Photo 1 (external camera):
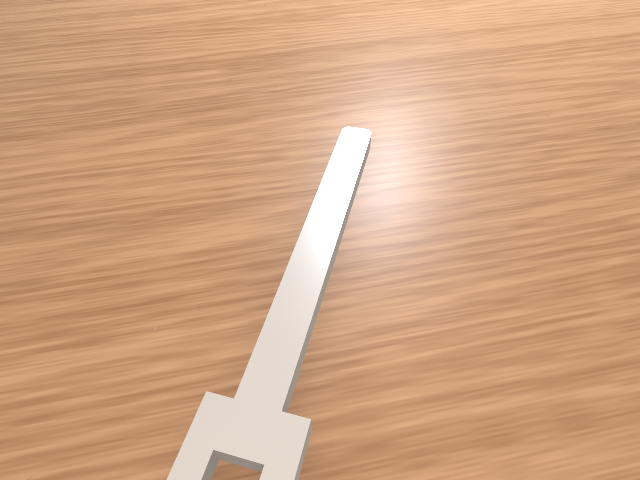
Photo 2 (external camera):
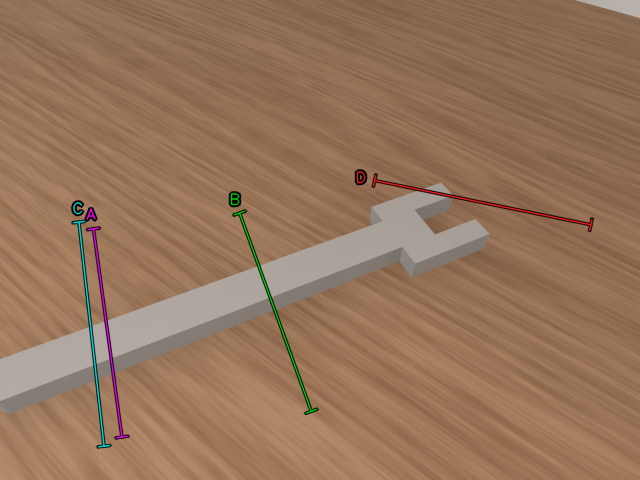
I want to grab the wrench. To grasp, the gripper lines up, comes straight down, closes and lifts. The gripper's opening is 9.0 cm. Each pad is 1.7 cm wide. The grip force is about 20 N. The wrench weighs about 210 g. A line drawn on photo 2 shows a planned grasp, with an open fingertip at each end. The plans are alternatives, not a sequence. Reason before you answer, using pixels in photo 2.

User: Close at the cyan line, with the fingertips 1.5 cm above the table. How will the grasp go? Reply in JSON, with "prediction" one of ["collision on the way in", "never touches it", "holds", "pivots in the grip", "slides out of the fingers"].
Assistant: Open fingertips: (78, 222) and (104, 446)
Way in: clear.
Between the pads: nothing. They close 0.6 cm short of it.
Answer: {"prediction": "never touches it"}

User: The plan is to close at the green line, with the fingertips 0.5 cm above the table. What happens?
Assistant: Open fingertips: (239, 213) and (311, 411)
Way in: clear.
The fingers overlap it by 0.4 cm from their tips.
Width at the pads: 1.6 cm
Once gripped, the pads press on it head-on.
Weight: about 210 g
Center of mass: (282, 282), 0.6 cm horizontally from the middle of where it's gripped
The pads can hold that.
Answer: It's held firmly, and lifts cleanly.

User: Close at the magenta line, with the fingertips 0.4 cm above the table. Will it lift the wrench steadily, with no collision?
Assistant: Open fingertips: (93, 228) and (121, 437)
Way in: clear.
The fingers overlap it by 0.5 cm from their tips.
Width at the pads: 1.4 cm
Once gripped, the pads press on it head-on.
Weight: about 210 g
Center of mass: (282, 282), 6.3 cm horizontally from the middle of where it's gripped
The pads can hold that.
Answer: Yes
